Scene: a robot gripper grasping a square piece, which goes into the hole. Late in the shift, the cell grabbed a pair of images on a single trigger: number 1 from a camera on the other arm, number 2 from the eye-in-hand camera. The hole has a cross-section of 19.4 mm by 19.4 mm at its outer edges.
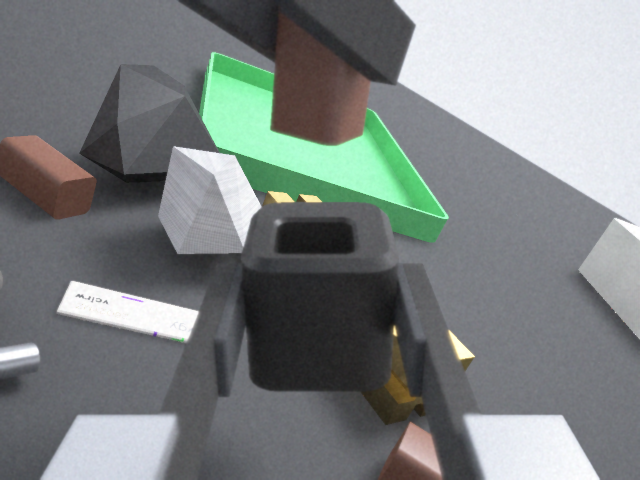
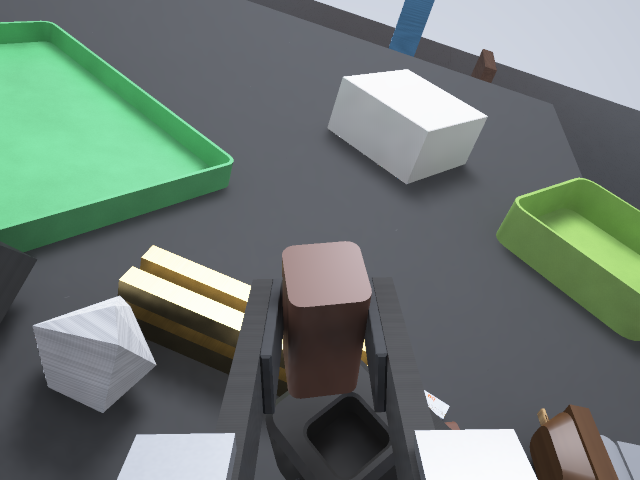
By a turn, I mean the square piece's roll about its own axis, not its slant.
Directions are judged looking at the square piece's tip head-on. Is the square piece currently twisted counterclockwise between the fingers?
No
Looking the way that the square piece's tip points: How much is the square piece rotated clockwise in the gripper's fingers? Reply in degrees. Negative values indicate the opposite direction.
-8
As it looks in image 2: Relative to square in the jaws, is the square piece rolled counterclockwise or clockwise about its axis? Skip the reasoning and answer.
Counterclockwise
